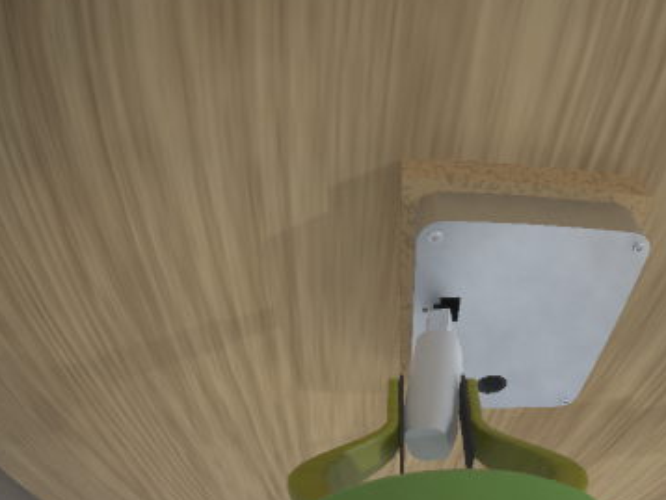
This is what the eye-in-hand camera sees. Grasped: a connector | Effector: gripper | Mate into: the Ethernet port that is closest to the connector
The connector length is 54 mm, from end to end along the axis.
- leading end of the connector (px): (443, 322)
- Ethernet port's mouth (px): (449, 309)
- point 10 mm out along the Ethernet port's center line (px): (451, 330)
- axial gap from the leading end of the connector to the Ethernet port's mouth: 4.3 mm
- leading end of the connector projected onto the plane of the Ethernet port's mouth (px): (442, 313)
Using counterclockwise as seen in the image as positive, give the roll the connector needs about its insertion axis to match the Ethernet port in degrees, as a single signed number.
-15
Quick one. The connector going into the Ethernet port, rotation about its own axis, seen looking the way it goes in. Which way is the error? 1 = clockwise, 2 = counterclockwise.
2
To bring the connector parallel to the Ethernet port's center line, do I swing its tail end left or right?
right
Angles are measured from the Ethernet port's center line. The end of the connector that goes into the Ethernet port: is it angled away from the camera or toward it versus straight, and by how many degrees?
Away from the camera, 11°
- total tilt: 13°
